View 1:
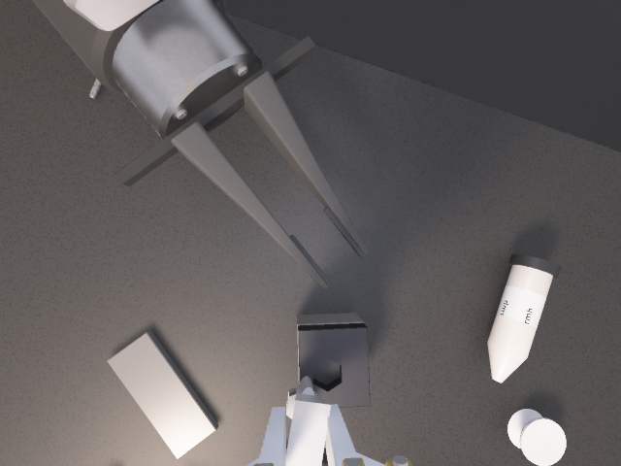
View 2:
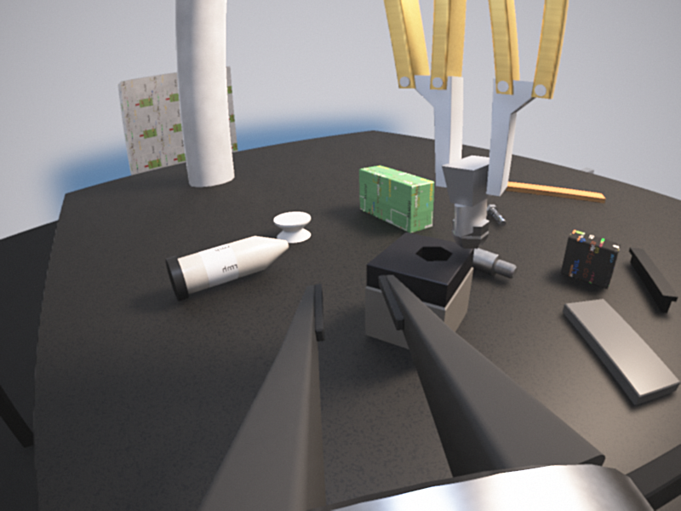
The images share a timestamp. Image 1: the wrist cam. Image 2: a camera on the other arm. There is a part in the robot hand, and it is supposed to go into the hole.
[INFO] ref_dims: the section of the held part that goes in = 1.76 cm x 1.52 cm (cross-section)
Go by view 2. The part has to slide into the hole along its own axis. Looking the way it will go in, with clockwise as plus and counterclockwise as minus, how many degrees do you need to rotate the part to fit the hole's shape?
-11°

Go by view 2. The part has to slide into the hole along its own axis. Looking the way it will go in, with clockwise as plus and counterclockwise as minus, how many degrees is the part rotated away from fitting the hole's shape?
+11°

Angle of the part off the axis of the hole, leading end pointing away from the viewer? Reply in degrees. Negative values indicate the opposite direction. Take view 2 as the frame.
0

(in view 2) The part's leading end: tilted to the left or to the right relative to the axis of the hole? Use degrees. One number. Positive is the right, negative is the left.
2

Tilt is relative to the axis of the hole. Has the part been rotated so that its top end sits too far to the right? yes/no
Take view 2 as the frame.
no
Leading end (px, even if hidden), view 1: [301, 397]
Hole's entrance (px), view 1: [327, 374]
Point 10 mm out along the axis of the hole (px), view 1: [329, 382]
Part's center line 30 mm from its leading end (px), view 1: [305, 427]
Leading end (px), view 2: [469, 243]
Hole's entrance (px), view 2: [434, 253]
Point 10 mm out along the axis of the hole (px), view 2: [435, 234]
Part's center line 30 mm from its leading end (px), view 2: [472, 183]
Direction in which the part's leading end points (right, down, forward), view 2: [0.08, 0.91, 0.41]
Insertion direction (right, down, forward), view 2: [0.04, 0.90, 0.43]
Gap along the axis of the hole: 5 mm
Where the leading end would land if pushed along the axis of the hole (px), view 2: [468, 252]
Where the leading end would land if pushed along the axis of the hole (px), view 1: [301, 393]

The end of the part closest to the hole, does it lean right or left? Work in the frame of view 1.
It leans left.

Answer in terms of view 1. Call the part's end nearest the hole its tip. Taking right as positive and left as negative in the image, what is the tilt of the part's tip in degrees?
-2°
